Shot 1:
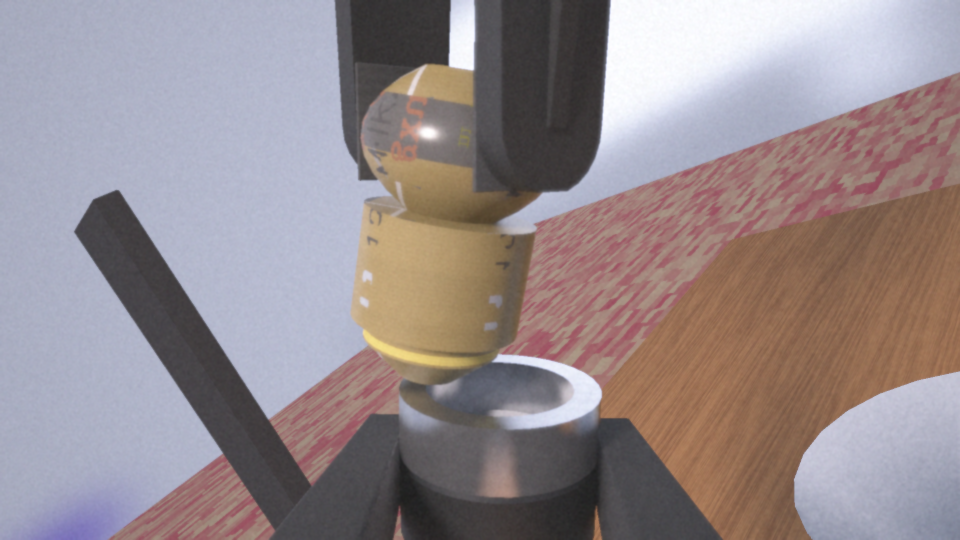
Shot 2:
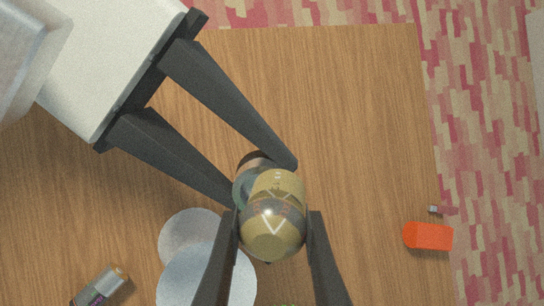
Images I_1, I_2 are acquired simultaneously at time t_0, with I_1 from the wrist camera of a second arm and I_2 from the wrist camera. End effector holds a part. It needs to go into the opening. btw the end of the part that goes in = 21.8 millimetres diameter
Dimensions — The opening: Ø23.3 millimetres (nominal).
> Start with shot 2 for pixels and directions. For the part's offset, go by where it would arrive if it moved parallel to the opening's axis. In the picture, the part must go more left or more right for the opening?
More left
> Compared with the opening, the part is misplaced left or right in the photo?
Right
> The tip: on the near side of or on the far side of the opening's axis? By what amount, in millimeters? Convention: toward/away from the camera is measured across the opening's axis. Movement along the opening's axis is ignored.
7 mm to the near side
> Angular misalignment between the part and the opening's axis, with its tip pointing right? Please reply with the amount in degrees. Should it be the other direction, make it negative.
7
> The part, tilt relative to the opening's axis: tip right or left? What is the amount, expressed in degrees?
7 deg right
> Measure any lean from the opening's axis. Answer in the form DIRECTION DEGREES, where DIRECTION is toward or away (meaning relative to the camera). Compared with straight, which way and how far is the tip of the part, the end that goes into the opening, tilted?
toward 5
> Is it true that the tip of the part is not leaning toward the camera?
No
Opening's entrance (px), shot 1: (499, 386)
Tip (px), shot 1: (426, 372)
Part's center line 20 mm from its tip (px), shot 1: (445, 253)
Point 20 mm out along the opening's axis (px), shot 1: (502, 261)
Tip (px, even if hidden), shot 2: (280, 182)
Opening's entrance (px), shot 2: (261, 193)
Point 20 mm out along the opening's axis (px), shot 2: (260, 214)
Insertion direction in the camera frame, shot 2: [0.00, -0.38, 0.92]
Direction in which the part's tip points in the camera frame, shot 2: [0.13, -0.46, 0.88]
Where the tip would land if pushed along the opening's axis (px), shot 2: (280, 181)
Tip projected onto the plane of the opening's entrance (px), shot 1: (426, 377)
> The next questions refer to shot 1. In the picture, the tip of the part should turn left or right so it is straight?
right
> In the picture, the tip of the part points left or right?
left
